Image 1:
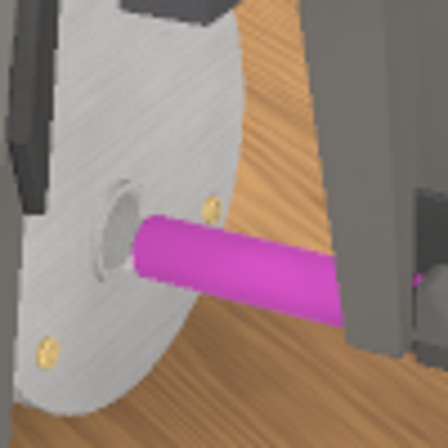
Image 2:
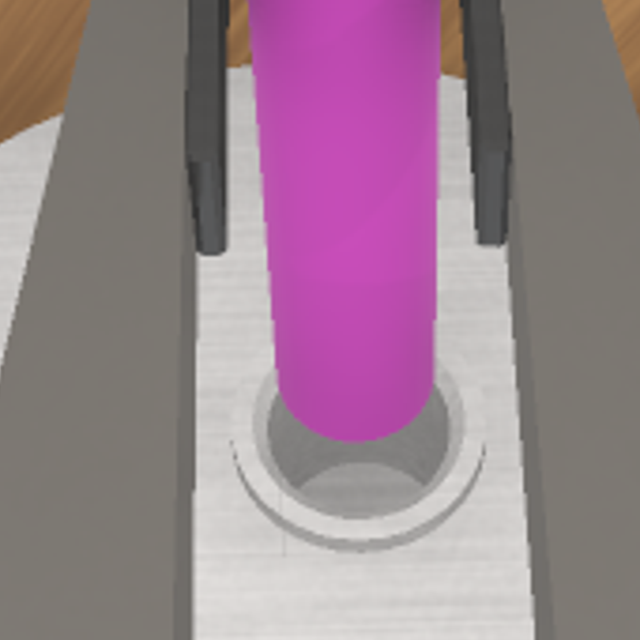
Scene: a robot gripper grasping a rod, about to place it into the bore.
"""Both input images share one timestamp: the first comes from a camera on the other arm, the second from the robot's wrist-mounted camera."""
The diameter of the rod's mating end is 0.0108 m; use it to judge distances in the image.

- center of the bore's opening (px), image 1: (125, 233)
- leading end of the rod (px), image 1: (147, 245)
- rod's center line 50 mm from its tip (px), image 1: (418, 311)
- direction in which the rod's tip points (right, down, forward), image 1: [-0.88, -0.12, 0.46]
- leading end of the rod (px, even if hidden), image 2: (355, 373)
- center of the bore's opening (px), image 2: (358, 420)
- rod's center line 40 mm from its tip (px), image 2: (344, 19)
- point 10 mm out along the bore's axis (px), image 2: (356, 346)
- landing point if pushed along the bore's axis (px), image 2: (356, 403)
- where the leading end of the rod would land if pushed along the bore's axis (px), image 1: (126, 240)
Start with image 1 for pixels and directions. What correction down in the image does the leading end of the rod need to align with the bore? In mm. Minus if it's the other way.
-1.0
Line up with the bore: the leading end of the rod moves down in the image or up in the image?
up
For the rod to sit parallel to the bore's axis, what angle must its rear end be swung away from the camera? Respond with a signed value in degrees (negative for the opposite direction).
0
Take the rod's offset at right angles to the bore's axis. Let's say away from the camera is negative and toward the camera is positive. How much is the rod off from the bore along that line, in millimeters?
-0.8 mm
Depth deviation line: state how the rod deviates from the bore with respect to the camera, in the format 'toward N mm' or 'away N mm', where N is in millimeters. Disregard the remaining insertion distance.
away 0.8 mm
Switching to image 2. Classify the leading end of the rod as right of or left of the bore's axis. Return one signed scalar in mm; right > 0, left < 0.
-0.1
